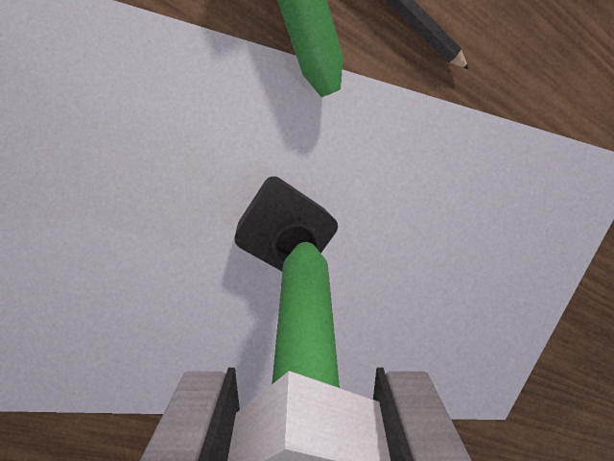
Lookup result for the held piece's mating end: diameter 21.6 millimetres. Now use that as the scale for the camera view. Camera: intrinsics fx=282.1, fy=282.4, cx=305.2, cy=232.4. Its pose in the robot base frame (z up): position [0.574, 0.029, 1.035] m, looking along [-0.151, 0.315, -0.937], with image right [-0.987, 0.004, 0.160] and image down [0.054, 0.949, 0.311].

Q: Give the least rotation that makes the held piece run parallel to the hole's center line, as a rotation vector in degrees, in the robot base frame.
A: [18, -9, 0]
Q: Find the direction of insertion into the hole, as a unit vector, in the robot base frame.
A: [0.00, 0.00, -1.00]
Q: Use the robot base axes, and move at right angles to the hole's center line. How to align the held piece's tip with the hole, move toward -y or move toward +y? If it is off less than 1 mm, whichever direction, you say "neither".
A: neither
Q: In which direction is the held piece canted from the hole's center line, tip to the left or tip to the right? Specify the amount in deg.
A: right, 14°
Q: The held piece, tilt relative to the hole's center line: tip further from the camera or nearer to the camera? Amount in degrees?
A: nearer, 14°
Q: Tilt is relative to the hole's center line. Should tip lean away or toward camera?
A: away
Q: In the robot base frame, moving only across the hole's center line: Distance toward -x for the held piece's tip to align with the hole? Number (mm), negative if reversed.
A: -3.8
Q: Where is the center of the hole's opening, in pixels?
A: (296, 246)
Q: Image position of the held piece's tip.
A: (305, 250)
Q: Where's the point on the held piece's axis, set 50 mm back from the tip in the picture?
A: (305, 336)
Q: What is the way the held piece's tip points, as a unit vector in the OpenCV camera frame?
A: [0.00, -0.59, 0.80]
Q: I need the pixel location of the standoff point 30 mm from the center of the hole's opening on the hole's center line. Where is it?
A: (305, 270)
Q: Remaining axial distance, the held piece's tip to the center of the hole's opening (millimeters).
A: 6.8 mm
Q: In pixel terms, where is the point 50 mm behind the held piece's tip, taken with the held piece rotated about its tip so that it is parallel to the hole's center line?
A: (328, 303)
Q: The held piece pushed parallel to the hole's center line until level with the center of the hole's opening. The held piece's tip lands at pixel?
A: (303, 245)
